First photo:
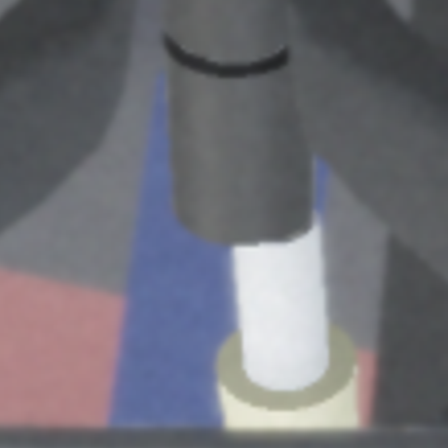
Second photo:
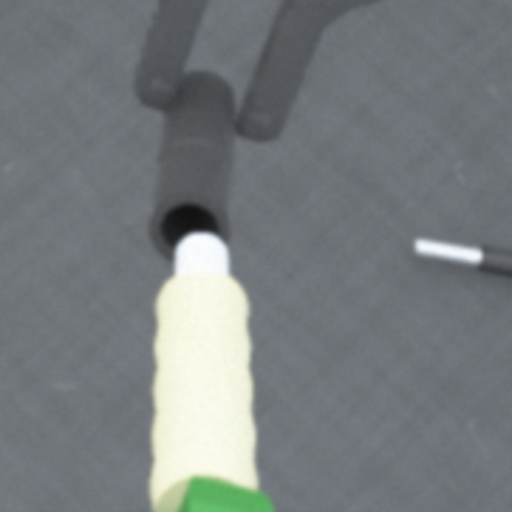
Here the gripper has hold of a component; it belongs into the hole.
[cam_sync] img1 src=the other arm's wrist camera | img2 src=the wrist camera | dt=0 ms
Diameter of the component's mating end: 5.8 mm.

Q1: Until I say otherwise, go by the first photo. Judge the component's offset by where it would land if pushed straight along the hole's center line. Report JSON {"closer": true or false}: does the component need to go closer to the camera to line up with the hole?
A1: {"closer": true}

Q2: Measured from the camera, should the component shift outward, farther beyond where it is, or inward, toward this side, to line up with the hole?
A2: Inward

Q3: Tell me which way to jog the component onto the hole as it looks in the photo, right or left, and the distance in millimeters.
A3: Left, 2.0 millimeters

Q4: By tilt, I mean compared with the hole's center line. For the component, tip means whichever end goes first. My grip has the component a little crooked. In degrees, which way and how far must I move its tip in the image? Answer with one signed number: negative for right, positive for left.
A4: -2.0°
